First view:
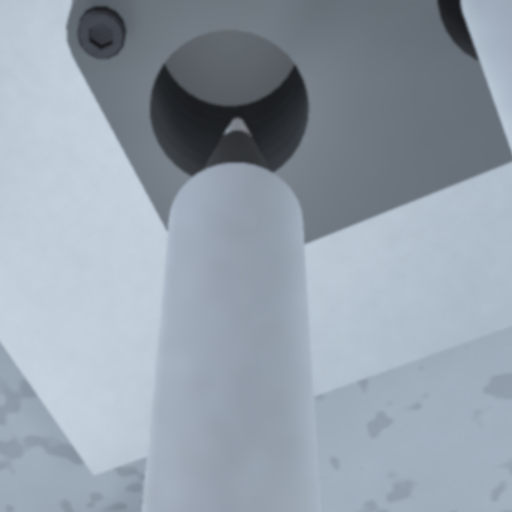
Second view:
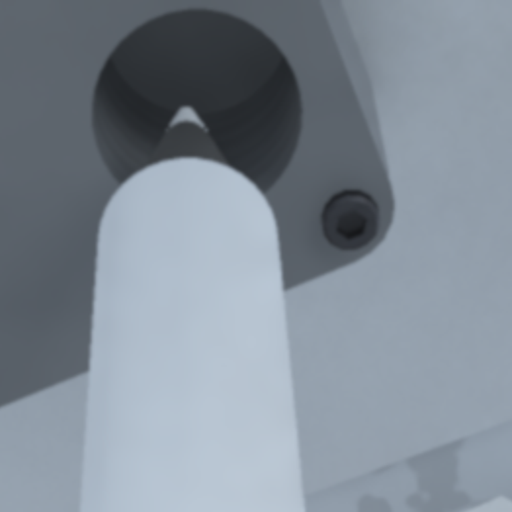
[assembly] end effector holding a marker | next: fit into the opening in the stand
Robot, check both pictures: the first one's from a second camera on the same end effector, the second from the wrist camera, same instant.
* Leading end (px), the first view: x=237, y=124
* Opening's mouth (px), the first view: x=229, y=111
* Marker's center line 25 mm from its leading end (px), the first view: x=236, y=211
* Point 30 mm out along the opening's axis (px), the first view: x=228, y=216
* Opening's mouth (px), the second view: x=197, y=118
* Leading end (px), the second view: x=186, y=114
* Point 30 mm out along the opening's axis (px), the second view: x=197, y=253
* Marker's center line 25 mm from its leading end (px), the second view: x=187, y=226
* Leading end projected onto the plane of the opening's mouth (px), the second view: x=186, y=108
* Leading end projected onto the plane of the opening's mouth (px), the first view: x=237, y=119
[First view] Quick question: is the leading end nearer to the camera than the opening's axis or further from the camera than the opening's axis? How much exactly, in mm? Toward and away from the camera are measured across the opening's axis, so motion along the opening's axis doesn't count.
1 mm further
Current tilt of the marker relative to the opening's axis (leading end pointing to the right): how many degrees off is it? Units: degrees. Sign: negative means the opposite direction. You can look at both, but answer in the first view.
0.5
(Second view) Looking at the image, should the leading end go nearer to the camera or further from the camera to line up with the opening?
Further
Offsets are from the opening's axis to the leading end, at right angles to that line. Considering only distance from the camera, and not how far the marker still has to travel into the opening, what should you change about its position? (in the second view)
Move it farther from the camera
